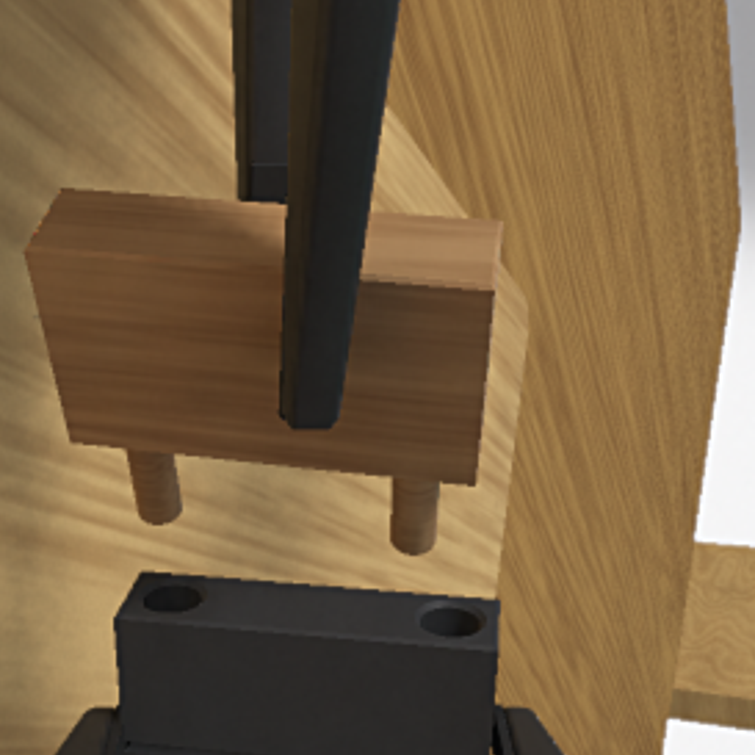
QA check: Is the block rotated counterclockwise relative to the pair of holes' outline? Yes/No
No
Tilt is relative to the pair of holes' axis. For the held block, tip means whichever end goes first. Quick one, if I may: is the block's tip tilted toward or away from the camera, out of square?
Away
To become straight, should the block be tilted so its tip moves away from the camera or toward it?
It should be tilted so its tip moves toward the camera.
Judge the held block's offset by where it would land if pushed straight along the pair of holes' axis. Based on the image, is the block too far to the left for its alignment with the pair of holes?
Yes
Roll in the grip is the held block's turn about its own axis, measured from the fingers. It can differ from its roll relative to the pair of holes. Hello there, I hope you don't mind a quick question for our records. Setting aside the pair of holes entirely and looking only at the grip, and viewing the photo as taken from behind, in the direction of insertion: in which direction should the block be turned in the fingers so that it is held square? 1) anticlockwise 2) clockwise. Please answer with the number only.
1
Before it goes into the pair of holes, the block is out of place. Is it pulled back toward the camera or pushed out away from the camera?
Pushed out
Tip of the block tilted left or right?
Right
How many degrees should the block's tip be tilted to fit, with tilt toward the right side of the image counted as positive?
-2°
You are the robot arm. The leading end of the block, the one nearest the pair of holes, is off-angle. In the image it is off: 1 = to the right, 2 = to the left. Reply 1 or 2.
1
